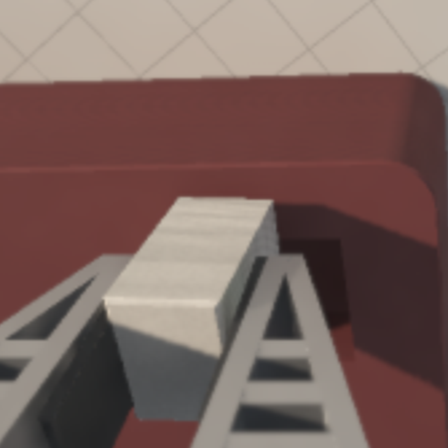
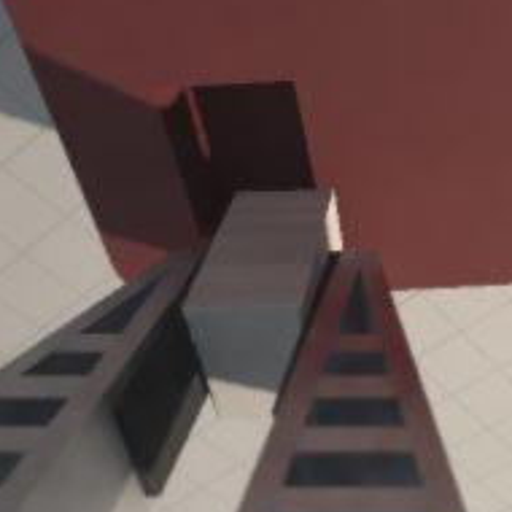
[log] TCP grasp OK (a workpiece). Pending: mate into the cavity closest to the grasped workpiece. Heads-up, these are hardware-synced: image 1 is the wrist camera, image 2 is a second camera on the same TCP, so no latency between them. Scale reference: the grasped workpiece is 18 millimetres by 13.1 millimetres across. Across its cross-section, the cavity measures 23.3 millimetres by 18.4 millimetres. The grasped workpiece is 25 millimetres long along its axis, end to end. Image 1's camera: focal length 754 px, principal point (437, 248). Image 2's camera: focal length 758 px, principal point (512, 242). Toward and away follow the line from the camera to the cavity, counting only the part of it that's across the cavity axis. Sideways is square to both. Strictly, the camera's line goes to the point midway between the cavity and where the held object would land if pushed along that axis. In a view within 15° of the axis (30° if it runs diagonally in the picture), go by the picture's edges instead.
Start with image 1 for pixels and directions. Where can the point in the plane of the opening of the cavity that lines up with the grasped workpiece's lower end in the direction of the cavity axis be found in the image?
(241, 241)
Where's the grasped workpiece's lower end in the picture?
(235, 252)
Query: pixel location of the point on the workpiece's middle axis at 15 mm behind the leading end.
(202, 313)
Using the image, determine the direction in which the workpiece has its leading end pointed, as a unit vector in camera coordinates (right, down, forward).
[0.05, -0.51, 0.86]
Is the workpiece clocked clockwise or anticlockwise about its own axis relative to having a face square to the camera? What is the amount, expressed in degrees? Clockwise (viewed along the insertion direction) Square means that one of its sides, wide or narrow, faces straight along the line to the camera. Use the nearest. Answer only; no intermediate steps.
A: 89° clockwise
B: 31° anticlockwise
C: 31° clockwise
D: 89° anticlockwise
B
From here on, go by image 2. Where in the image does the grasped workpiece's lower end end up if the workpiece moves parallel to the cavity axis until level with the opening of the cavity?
(300, 230)
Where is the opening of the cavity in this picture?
(244, 163)
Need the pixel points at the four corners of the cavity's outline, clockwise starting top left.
(152, 87), (293, 80), (325, 230), (200, 237)
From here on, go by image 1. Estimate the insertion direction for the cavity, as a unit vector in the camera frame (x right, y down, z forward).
[0.04, -0.53, 0.85]
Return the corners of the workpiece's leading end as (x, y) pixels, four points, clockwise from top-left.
(185, 199), (270, 201), (282, 302), (204, 299)
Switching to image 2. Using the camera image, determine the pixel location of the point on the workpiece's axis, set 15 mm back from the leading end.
(275, 310)
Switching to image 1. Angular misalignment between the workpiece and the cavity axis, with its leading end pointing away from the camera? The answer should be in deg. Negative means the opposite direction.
+1
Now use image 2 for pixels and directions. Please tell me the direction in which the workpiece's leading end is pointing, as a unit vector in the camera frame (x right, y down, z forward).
[-0.05, -0.57, 0.82]
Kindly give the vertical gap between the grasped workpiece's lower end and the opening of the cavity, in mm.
3.2
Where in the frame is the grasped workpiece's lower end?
(296, 242)
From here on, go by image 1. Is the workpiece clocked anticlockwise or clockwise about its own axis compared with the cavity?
Clockwise
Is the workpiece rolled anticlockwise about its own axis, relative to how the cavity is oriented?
No
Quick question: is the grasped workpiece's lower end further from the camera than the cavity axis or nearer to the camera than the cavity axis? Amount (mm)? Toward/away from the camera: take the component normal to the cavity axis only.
7.6 mm nearer
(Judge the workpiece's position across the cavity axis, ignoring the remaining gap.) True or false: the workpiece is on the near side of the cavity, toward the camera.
True
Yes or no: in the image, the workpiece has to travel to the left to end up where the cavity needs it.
No
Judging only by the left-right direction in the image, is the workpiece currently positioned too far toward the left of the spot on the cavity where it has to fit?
Yes
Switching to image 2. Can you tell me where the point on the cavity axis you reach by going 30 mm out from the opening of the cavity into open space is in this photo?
(171, 297)
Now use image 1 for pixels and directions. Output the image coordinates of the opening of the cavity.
(289, 303)
